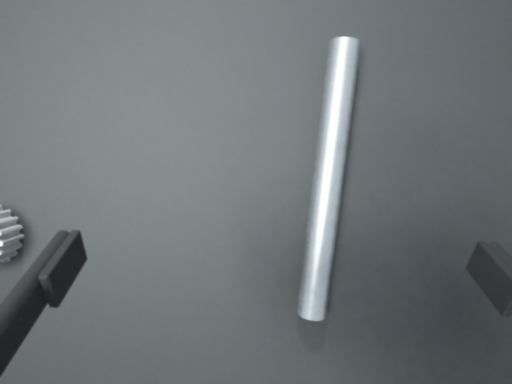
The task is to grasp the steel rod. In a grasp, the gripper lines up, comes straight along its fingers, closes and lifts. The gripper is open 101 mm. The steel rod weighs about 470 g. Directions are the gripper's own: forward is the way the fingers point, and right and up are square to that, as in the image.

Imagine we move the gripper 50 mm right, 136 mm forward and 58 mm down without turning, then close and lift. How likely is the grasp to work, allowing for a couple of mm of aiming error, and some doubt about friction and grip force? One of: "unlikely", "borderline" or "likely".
likely

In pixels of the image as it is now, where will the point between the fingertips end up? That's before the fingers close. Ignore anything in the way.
[333, 188]

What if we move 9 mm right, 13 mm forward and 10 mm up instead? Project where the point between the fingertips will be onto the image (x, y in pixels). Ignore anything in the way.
[311, 193]

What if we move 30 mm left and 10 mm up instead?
[160, 213]
